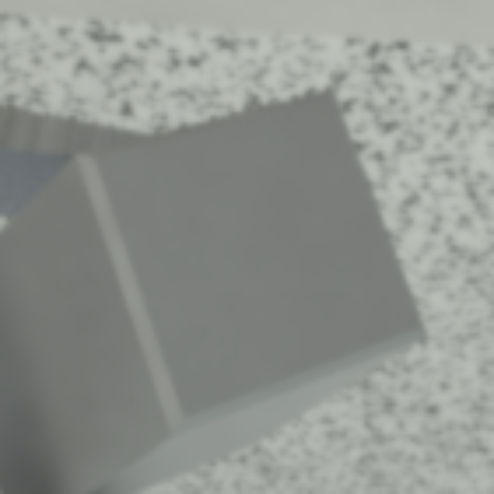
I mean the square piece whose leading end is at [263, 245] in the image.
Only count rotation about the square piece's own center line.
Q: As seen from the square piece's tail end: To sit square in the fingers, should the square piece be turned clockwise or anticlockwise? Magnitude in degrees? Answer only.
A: Anticlockwise, 30.1°

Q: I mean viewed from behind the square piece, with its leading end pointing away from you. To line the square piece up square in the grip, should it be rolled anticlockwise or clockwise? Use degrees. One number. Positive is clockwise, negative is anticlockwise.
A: -30.1
